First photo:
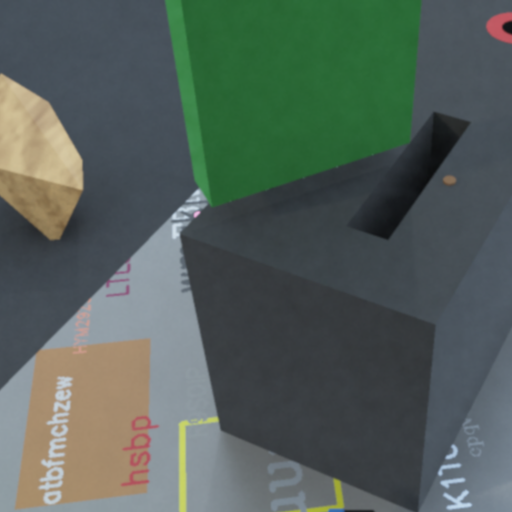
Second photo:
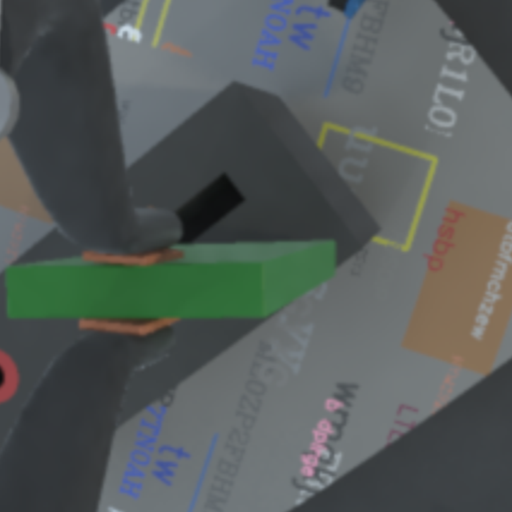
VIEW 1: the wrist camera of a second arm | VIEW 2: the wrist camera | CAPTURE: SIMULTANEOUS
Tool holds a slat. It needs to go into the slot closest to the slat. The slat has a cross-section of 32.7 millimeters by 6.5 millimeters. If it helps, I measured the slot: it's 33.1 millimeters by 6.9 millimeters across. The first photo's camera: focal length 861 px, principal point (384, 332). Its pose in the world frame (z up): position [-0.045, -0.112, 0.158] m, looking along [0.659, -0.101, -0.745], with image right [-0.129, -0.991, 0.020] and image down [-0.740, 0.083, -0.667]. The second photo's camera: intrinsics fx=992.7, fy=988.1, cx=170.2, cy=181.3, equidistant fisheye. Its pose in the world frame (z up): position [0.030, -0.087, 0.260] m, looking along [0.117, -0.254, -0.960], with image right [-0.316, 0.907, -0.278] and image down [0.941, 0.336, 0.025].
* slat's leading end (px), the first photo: (305, 162)
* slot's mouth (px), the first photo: (412, 170)
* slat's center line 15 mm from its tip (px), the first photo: (302, 76)
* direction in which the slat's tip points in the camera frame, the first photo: [-0.04, 0.63, 0.77]
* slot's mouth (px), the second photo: (170, 237)
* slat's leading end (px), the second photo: (248, 260)
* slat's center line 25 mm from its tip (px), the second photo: (217, 268)
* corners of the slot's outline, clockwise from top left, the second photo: (97, 272), (224, 171), (246, 199), (117, 299)
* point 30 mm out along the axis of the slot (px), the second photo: (119, 251)
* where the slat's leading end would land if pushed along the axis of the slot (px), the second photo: (253, 257)
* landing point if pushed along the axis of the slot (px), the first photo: (307, 185)

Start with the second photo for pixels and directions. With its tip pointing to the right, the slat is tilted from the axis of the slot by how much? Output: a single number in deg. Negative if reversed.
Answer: 0

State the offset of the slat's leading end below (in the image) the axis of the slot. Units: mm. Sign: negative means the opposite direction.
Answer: 4

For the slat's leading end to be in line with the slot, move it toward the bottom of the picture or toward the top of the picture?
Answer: up

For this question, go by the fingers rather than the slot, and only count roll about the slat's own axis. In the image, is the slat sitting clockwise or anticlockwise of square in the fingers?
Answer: anticlockwise

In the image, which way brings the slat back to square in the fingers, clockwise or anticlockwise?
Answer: clockwise

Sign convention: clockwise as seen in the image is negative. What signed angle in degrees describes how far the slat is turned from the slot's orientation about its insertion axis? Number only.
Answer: -35

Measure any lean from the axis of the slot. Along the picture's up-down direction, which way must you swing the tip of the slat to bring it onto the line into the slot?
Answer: Upward

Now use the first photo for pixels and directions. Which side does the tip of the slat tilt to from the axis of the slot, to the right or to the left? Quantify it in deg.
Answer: 1 degree left

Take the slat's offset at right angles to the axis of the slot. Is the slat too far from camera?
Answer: No

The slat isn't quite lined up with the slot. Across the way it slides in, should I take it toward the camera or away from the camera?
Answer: away
